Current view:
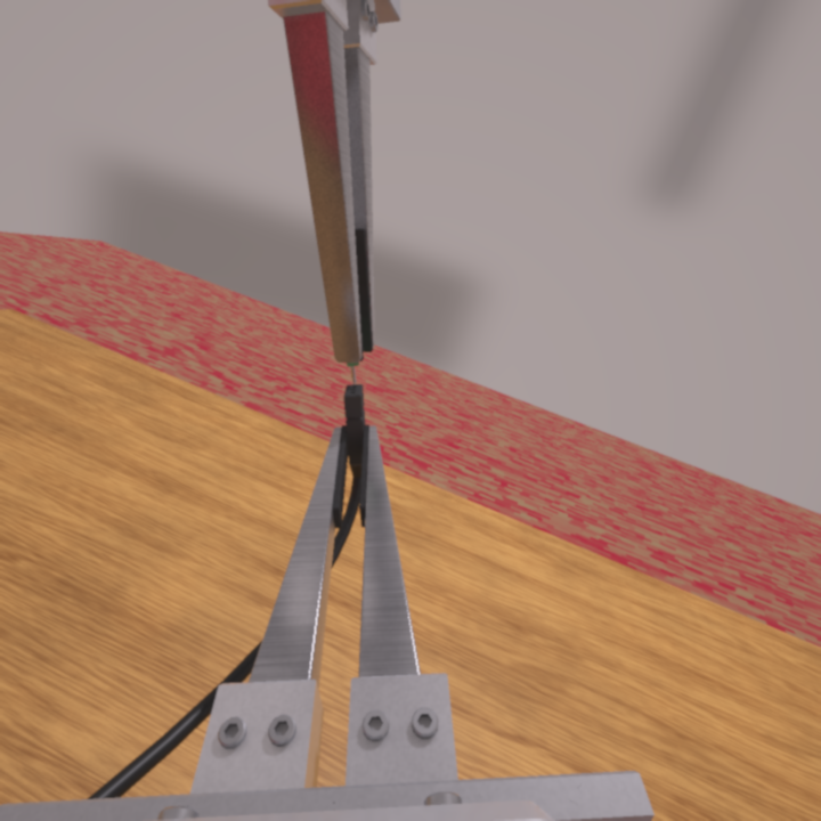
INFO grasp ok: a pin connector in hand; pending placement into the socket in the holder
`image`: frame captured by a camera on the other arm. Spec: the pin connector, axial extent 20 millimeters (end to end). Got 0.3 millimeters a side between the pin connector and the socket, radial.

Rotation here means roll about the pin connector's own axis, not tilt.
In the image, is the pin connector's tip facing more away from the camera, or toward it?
Away
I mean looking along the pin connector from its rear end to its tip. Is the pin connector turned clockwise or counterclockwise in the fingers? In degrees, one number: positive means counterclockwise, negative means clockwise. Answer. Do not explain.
23
